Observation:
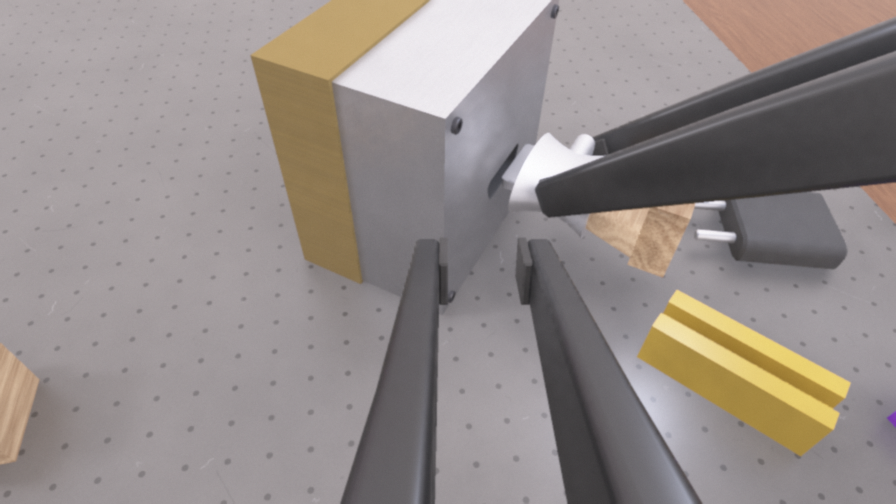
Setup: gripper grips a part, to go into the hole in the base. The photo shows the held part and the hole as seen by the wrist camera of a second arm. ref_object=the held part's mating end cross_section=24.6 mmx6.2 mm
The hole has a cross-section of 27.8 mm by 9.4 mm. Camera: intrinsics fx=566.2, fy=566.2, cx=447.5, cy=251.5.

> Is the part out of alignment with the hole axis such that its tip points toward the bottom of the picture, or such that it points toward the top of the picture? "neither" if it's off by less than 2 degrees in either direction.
neither
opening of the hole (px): (502, 172)
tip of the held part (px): (513, 166)
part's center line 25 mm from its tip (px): (576, 187)
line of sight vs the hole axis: 75 degrees
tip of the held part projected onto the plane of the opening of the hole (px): (506, 163)
